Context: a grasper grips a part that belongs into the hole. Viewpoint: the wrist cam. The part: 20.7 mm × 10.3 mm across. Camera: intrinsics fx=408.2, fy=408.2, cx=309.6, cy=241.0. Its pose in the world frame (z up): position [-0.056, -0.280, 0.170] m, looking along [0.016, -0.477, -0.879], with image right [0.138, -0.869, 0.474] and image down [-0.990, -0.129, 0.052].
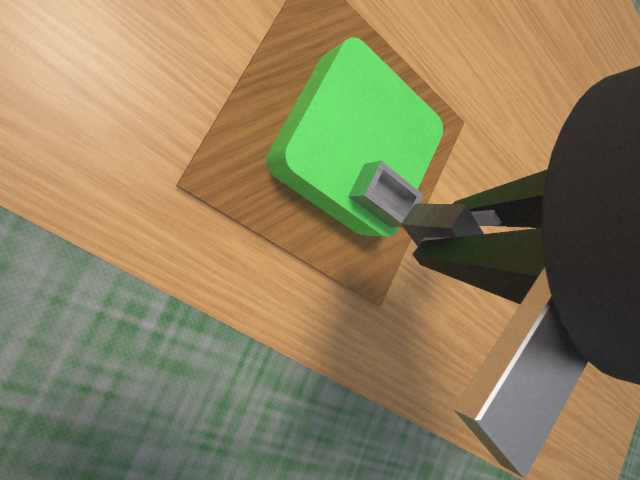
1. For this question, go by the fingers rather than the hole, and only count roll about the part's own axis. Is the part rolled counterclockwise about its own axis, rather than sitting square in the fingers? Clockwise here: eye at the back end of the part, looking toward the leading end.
yes
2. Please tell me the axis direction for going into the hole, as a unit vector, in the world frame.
[0.00, 0.00, -1.00]
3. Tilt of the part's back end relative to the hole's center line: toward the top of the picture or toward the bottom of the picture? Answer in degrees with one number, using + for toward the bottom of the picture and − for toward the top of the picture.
3
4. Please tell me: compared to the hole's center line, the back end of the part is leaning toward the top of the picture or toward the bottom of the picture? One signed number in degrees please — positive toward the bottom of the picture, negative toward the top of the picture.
3
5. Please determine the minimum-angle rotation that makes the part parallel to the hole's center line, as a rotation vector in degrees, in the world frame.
[-5, 2, 0]
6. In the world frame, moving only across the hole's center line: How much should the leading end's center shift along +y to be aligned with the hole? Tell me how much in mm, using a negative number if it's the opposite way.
-7.4
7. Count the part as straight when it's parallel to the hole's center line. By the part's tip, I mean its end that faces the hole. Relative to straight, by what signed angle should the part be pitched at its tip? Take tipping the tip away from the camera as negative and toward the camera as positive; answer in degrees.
-4°
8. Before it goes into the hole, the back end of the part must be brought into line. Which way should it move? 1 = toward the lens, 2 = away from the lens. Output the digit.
1
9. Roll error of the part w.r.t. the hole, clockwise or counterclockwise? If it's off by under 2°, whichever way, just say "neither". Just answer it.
clockwise
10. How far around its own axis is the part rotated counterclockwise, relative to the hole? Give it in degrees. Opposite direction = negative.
-12
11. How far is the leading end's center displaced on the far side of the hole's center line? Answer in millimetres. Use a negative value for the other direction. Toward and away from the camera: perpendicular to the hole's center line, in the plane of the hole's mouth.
-10.3
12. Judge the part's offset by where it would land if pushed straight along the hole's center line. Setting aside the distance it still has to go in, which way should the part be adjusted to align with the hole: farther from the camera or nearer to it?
Farther
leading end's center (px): (421, 232)
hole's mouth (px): (395, 194)
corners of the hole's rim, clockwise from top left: (383, 169), (416, 196), (406, 219), (371, 193)
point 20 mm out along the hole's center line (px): (427, 192)
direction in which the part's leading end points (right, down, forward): [-0.54, -0.10, 0.84]
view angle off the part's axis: 48°
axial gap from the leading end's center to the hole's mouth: 27.3 mm
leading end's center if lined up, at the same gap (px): (441, 191)
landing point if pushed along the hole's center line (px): (376, 230)
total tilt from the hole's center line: 5°
